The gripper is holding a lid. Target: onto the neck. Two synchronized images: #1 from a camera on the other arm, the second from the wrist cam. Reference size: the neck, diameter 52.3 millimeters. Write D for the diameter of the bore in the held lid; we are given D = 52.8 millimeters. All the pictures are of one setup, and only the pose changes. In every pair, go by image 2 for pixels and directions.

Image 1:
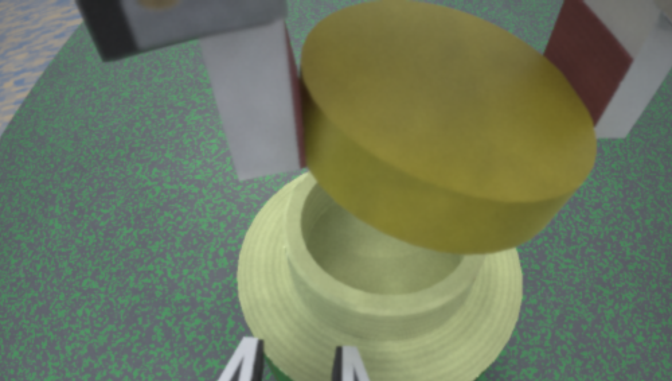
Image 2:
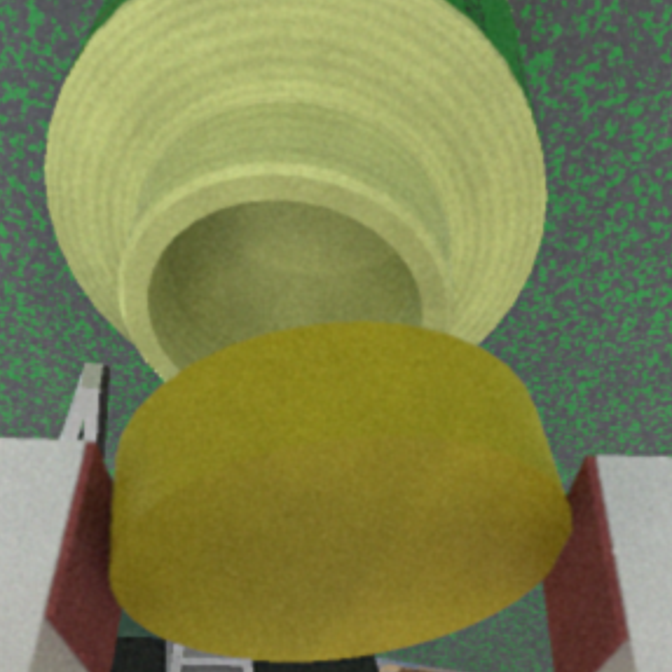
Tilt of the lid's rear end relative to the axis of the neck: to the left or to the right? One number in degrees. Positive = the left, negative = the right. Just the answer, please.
-9
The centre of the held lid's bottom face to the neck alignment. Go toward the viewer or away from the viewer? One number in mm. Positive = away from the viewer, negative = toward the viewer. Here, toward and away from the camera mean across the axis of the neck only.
-1
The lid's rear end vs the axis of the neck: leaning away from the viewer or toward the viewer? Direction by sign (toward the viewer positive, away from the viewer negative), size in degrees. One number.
-2
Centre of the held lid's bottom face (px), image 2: x=328, y=474
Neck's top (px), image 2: x=285, y=323
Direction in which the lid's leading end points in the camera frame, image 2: [-0.10, -0.84, 0.54]

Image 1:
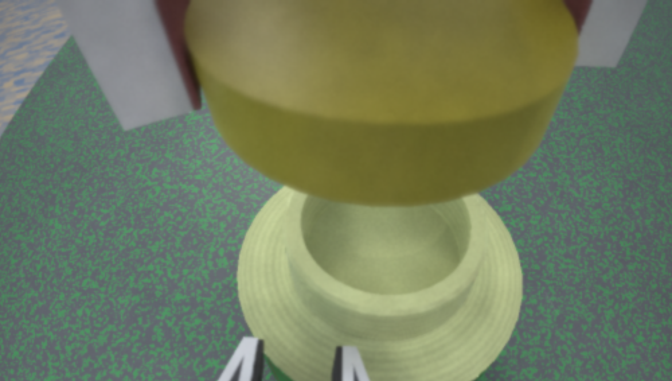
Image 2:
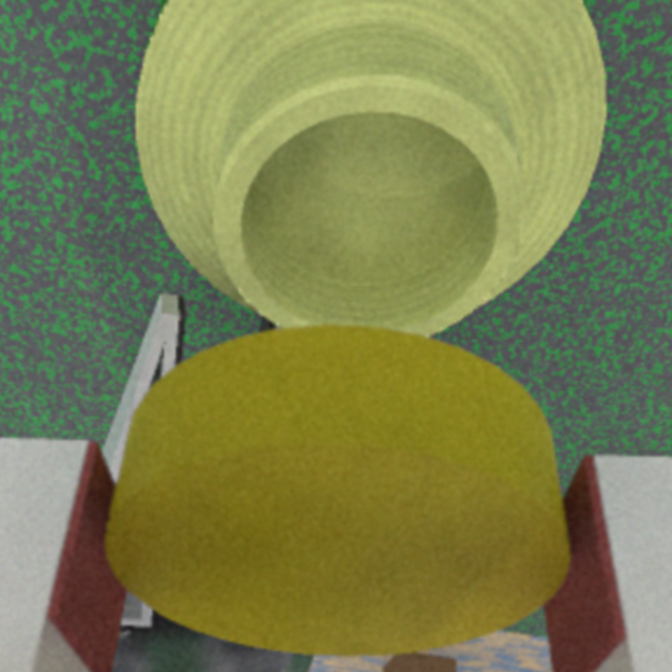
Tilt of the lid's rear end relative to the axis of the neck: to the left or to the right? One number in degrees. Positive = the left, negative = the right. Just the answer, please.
1
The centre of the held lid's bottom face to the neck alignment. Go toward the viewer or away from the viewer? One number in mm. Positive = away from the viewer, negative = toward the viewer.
-3
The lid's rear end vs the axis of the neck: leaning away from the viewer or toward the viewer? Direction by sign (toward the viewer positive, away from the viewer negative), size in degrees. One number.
-3
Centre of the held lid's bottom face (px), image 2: x=337, y=473
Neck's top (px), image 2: x=367, y=238
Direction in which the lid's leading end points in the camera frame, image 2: [0.04, -0.85, 0.52]

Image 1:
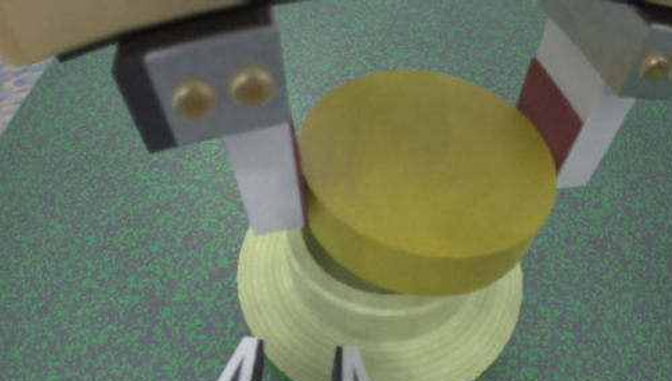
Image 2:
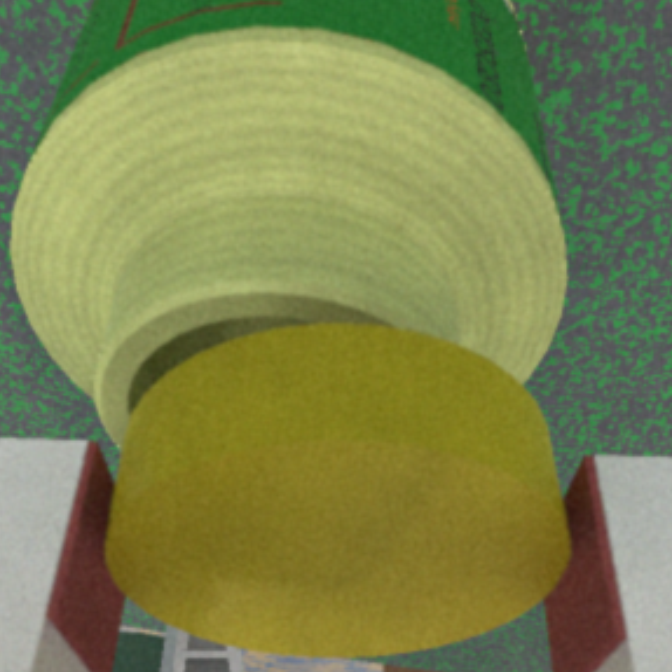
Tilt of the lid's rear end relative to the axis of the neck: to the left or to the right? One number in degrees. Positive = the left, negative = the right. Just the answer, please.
-2
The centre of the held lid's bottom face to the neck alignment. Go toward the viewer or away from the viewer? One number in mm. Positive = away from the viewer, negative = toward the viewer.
1
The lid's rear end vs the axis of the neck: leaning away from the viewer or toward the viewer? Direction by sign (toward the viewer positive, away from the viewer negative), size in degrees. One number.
0
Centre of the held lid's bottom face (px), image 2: x=334, y=473
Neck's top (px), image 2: x=279, y=427
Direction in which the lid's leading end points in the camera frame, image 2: [0.01, -0.85, 0.53]

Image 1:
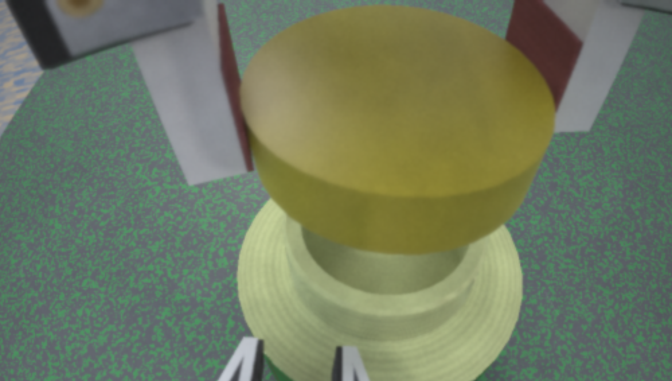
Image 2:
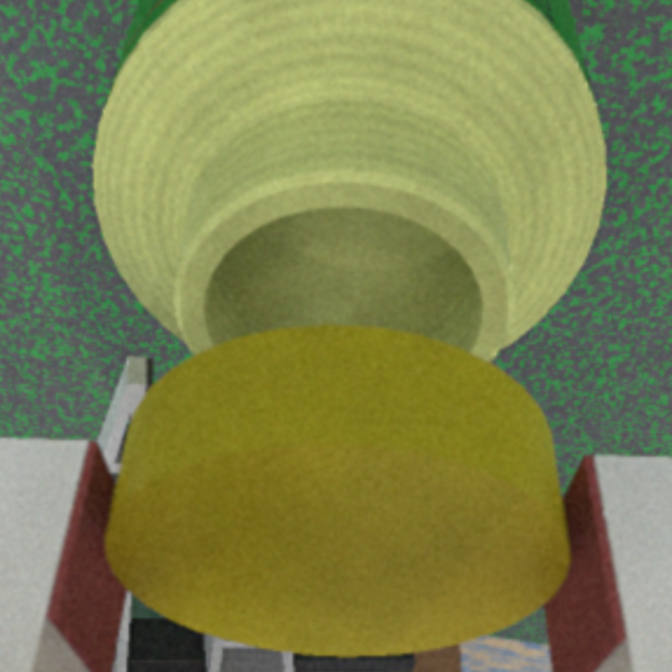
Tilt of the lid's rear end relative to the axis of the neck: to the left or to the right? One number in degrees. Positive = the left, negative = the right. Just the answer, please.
0
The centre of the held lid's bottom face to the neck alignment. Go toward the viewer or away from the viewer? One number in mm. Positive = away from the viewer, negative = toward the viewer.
0
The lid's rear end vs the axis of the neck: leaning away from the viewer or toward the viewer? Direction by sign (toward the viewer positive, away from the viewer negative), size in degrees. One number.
0
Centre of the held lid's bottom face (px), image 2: x=337, y=473
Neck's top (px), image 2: x=342, y=325
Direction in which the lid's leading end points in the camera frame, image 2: [0.04, -0.85, 0.52]

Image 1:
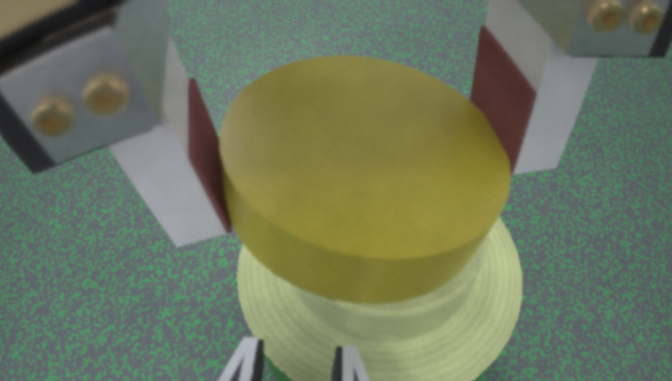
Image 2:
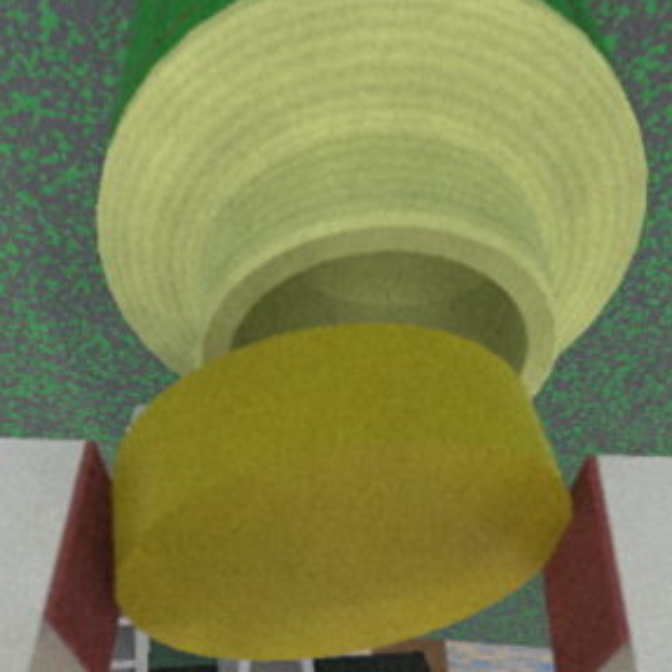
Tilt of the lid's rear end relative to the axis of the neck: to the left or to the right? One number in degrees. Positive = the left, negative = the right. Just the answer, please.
-8
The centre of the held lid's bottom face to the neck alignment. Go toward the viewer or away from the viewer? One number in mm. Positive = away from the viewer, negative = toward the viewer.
-2
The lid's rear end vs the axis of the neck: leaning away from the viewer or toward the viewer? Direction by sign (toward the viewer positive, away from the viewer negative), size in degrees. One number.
-1
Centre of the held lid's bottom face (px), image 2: x=325, y=473
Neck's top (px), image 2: x=376, y=370
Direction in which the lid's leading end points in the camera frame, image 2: [-0.16, -0.84, 0.52]

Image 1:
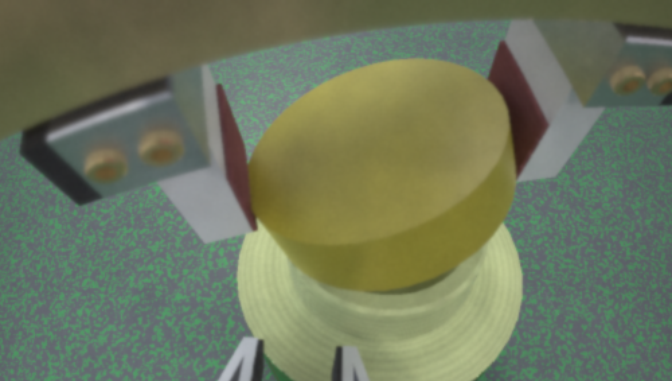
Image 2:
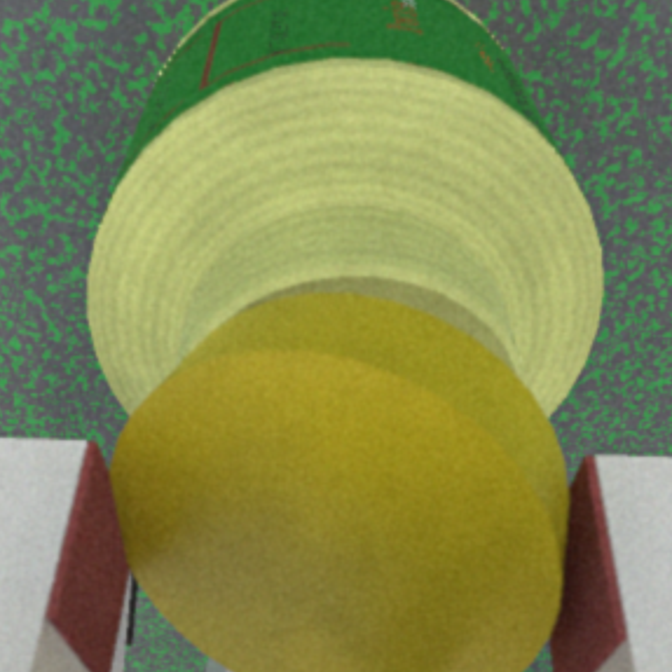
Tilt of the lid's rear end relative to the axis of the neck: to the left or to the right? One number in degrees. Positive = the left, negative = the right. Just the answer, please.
17
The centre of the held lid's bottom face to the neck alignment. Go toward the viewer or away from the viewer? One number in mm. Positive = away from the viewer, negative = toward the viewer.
0
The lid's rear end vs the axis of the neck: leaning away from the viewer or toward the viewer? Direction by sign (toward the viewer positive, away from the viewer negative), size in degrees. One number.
11
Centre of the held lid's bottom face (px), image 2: x=351, y=490
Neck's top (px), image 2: x=348, y=427
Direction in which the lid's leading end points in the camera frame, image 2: [0.31, -0.59, 0.75]
